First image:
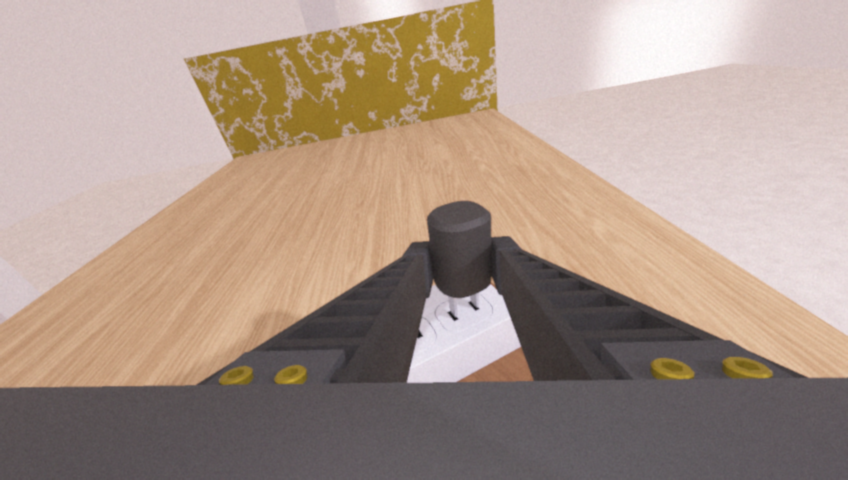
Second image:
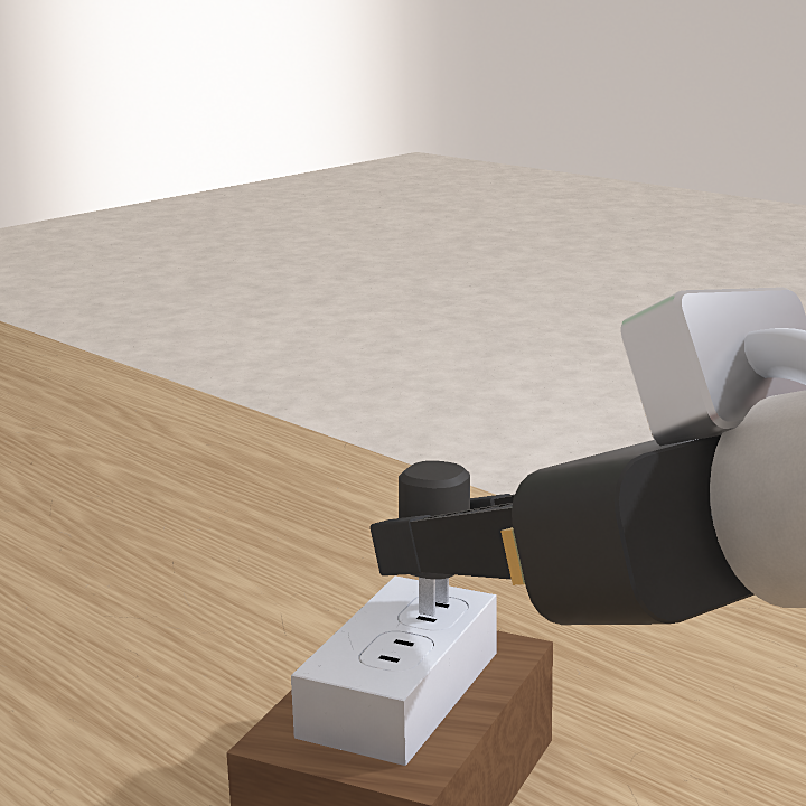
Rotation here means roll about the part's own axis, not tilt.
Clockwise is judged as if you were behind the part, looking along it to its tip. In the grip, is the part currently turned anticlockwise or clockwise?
Anticlockwise

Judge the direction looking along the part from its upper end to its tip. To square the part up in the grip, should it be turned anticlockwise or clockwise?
Clockwise

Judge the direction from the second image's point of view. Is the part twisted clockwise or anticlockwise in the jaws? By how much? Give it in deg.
Anticlockwise, 28°
